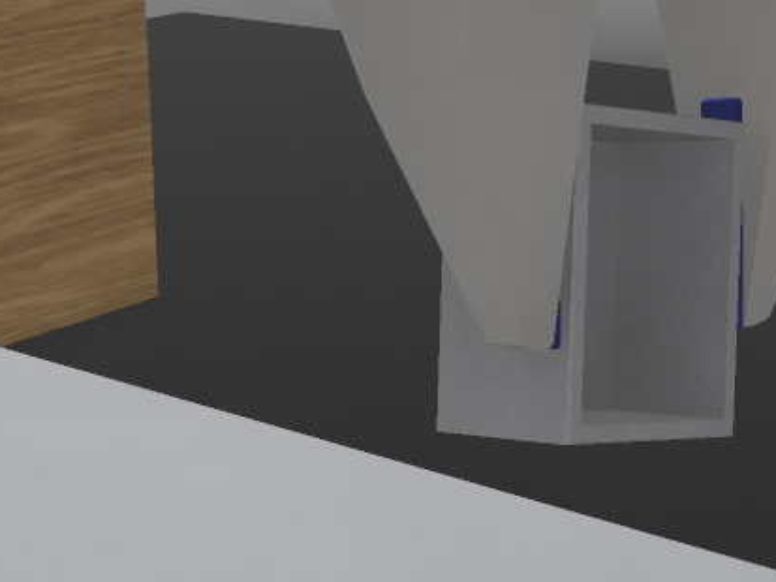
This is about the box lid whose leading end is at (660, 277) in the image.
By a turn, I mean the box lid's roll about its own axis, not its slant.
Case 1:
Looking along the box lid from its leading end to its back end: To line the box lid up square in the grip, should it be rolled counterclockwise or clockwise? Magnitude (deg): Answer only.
4 degrees counterclockwise

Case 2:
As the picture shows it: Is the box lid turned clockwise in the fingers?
yes
